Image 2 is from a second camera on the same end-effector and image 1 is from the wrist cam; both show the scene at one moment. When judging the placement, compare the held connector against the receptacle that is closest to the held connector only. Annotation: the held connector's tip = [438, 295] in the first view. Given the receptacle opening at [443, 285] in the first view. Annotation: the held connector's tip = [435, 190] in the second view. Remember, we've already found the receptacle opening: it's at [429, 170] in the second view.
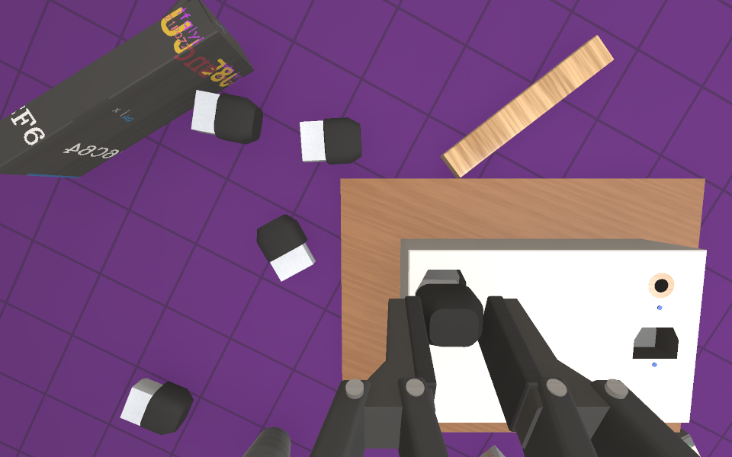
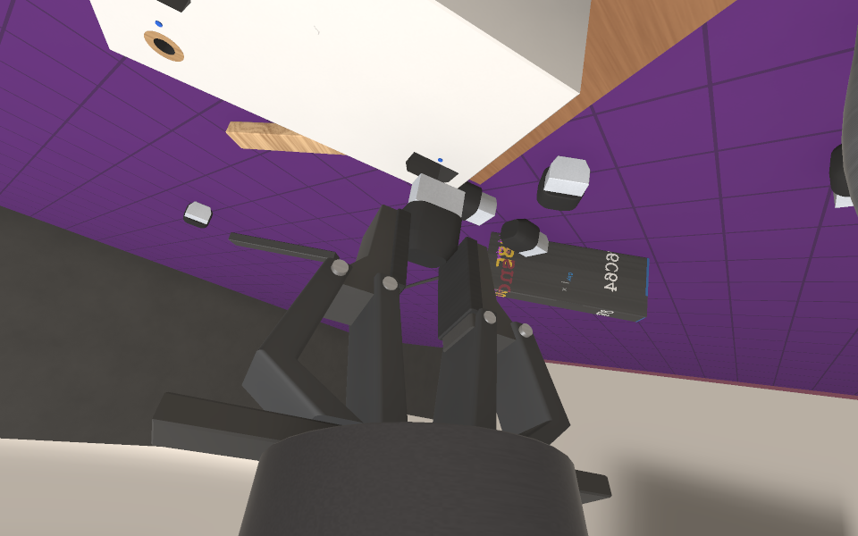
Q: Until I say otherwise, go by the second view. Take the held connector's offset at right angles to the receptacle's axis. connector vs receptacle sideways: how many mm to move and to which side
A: 4.5 mm, left
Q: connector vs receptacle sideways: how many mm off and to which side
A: 4.5 mm, right
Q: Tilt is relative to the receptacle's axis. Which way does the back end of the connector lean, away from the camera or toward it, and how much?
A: Toward the camera, 3 degrees.
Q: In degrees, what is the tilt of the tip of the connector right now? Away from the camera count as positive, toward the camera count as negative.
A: +3°
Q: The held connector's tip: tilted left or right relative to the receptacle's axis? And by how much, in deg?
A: Left, 3°
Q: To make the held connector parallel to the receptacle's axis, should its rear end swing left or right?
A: Left
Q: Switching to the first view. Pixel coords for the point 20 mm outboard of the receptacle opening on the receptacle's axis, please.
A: [454, 299]
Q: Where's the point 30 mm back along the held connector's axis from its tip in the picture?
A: [453, 327]
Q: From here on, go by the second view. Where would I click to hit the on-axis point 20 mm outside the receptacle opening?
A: [418, 212]
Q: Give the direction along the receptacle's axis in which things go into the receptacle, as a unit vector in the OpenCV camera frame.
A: [0.21, -0.92, 0.32]
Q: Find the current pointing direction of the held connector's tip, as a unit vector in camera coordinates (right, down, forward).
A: [0.16, -0.92, 0.37]
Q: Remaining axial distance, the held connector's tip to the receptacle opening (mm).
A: 8.4 mm
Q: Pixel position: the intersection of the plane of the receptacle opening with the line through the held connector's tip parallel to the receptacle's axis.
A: [439, 172]
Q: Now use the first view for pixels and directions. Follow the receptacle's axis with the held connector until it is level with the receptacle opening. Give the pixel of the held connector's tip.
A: [434, 289]
